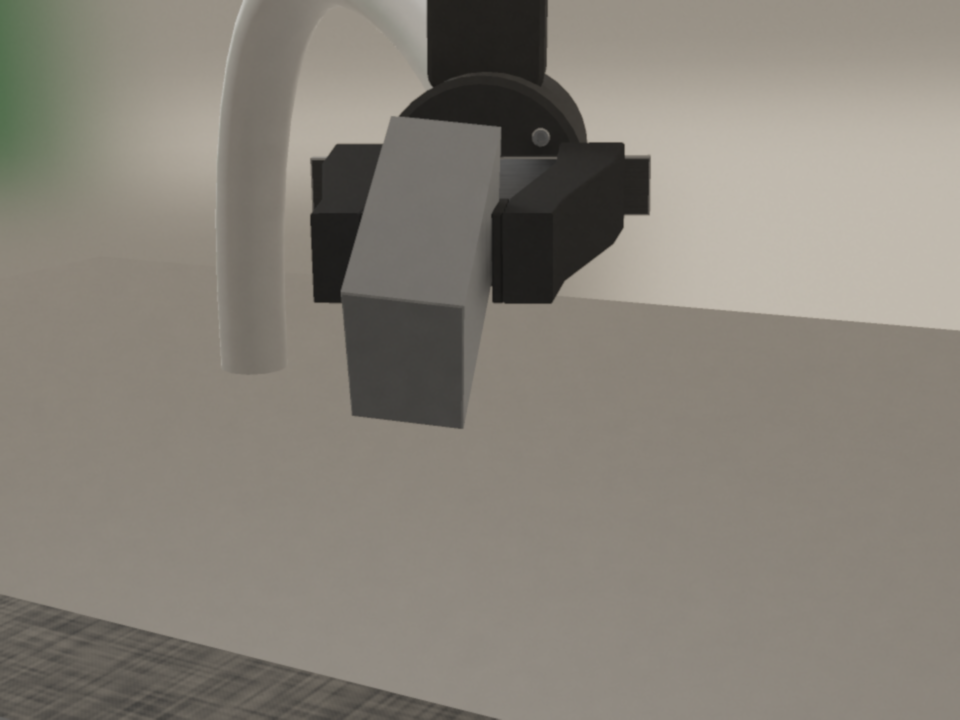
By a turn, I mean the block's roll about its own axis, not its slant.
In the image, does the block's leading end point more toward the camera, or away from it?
toward
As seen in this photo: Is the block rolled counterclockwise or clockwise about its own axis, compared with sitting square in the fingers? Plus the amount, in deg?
clockwise, 4°
